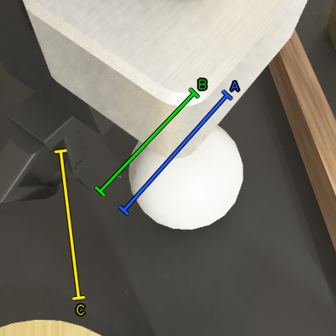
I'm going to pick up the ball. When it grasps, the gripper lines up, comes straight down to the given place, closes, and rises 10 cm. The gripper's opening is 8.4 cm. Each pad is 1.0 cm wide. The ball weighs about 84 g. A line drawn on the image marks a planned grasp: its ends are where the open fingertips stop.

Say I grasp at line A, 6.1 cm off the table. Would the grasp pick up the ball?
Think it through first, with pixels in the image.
Open fingertips: [123, 210] and [227, 95]
Way in: clear.
The fingers overlap it by 0.3 cm from their tips.
They meet a corner or a slope.
That's too steep for friction to hold.
Answer: No.
